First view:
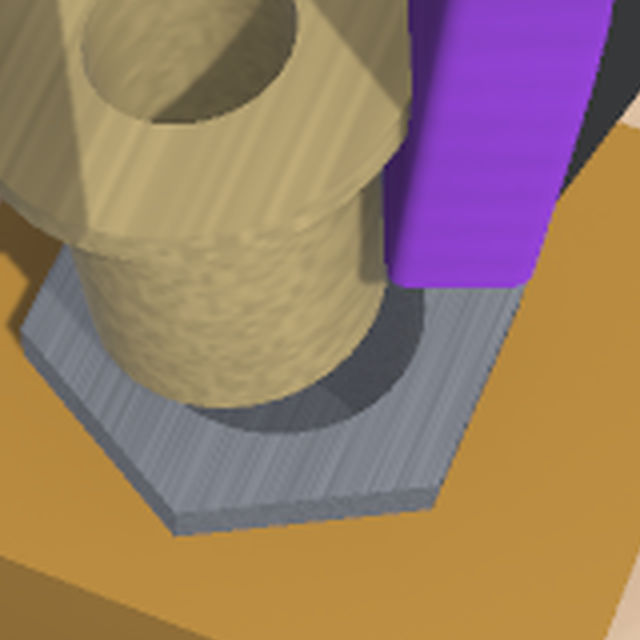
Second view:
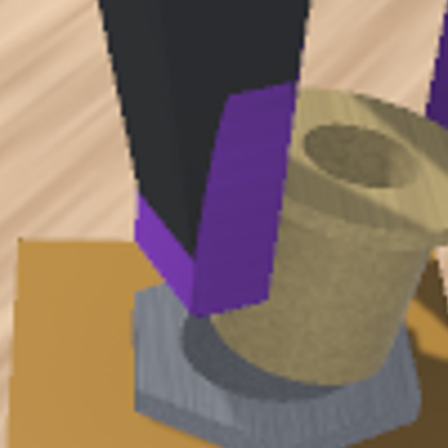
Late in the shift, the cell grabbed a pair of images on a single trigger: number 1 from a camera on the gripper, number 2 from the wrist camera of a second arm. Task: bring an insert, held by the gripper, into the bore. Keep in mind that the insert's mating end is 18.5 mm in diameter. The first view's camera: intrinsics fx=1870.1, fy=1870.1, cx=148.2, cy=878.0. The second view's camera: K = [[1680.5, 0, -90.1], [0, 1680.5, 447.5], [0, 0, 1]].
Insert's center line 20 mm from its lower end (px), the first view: (189, 38)
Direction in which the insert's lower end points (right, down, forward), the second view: [-0.14, 0.75, 0.65]

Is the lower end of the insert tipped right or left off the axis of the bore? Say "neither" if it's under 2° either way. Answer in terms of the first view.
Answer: Right

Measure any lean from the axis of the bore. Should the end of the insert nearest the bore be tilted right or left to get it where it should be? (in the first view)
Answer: left
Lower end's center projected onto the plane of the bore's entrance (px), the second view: (297, 340)
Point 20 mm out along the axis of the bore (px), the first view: (300, 77)

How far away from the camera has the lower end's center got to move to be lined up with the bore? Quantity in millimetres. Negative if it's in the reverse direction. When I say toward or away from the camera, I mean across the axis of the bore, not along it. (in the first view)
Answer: -0.3

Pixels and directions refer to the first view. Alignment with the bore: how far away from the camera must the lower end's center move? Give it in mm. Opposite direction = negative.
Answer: -0.3
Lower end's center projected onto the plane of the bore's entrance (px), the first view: (235, 294)
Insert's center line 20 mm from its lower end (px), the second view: (360, 158)
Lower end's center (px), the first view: (236, 277)
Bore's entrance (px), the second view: (272, 342)

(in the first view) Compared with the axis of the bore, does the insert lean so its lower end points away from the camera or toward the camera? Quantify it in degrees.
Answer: Toward, 1°
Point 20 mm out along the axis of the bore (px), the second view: (296, 177)

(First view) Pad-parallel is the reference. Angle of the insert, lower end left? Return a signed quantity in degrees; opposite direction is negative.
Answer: -10
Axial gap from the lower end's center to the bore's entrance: 1.7 mm
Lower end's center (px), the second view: (299, 327)

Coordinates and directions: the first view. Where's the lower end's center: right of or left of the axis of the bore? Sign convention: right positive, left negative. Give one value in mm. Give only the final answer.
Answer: -2.6

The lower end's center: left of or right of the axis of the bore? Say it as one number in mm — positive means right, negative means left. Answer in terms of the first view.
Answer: -2.6
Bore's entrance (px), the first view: (275, 301)
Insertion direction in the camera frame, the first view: [0.00, 0.29, 0.96]

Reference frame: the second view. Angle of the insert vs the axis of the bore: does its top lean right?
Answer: Yes

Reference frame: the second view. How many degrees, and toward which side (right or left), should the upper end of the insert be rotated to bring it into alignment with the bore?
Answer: 9° to the left
